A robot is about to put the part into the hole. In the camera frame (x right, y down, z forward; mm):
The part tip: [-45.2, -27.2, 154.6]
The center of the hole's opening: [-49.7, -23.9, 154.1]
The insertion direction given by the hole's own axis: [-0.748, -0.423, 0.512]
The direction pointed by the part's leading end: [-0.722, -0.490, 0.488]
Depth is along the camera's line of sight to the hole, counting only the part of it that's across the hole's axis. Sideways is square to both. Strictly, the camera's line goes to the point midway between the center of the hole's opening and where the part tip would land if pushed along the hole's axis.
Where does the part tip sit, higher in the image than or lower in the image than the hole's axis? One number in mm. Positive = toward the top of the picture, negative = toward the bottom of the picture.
5.1

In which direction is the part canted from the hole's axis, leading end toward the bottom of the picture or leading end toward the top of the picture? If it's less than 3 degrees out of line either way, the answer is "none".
up

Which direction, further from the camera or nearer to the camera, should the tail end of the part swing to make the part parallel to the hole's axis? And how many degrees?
nearer, 2 degrees

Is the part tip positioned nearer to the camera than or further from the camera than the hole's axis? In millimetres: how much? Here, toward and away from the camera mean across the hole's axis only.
further, 1.5 mm
